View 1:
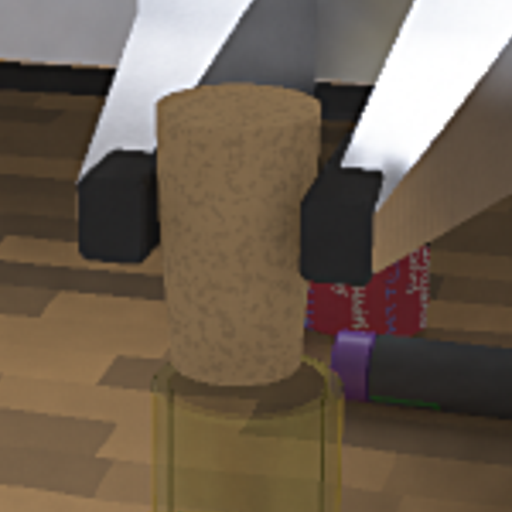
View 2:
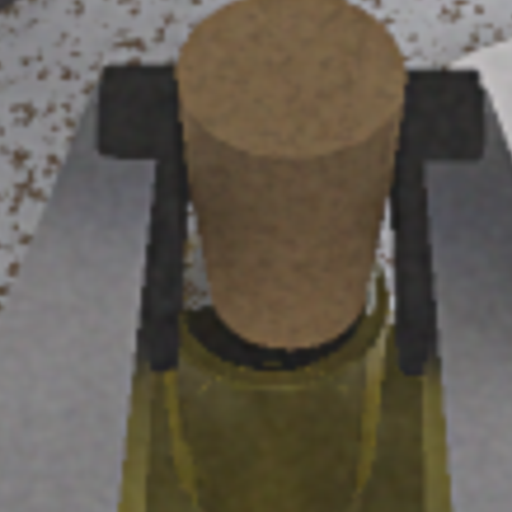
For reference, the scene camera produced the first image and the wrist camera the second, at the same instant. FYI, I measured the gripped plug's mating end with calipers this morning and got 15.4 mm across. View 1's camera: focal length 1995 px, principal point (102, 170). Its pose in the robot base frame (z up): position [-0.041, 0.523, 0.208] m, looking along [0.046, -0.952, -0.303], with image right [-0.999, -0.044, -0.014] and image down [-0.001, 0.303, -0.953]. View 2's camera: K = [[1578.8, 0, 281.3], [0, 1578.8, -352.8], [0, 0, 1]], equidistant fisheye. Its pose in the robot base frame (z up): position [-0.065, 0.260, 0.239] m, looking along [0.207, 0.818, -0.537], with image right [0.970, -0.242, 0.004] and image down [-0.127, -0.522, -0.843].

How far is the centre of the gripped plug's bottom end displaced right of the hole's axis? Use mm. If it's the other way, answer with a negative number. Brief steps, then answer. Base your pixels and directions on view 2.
Tip at (288, 283), hole at (273, 292)
Gap along the axis ≈ 2.1 mm
Pushed straight in, it lands at (288, 297)
Its miss has a component of 15.2 px right
Scale that way ≈ 11.9 px/mm
Offset = 15.2 / 11.9 = 1.3 mm
=> 1.3

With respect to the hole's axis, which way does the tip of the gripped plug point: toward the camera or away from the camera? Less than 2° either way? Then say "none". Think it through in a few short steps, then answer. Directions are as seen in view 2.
Tip at (288, 283)
20 mm back along its center line: (290, 132)
If it were straight, that would be at (290, 132)
The difference has a component of 0.0 px away from the camera
At about 10.21 px/mm, that's 0.0 / 10.21 = 0.0 mm
Its top leans asin(0.0 / 20) = 0° that way
=> none

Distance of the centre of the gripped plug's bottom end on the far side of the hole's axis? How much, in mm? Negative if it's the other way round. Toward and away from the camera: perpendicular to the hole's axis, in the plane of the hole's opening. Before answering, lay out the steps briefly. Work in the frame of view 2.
View 2: tip at (288, 283), hole at (273, 292)
View 1: tip at (235, 359), hole at (246, 381)
Let g be the gap along the axis, d the offset away from view 2's camera, and s the offset to the right in view 2
s ≈ 1.3 mm
In view 2 it looks 0.8 mm out along the axis: 0.56 g + 0.83 d - 0.01 s = 0.8
In view 1 it looks 2.2 mm out along the axis: 0.92 g - 0.39 d + 0.09 s = 2.2
Solving: g = 2.1 mm, d = -0.4 mm
=> -0.4
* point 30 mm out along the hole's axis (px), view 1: (249, 98)
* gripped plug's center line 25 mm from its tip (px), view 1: (237, 125)
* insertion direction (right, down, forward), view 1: [0.01, 0.95, 0.30]
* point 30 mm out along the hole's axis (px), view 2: (273, 57)
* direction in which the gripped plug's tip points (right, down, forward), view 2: [0.00, 0.84, 0.54]
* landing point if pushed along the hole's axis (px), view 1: (235, 378)

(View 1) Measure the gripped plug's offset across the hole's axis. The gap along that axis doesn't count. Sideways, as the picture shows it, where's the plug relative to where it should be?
Too far left
